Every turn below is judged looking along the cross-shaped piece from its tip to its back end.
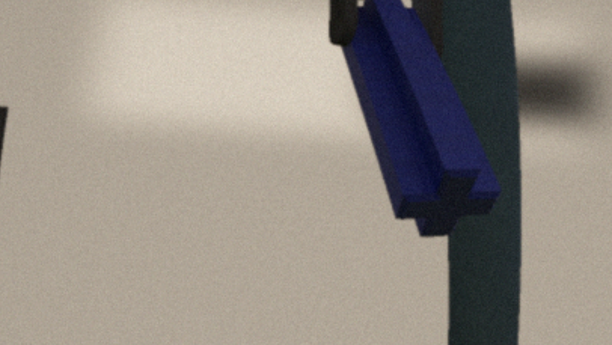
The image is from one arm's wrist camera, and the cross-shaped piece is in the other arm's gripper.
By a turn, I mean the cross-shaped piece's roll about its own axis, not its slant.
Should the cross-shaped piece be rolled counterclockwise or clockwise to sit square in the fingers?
Clockwise
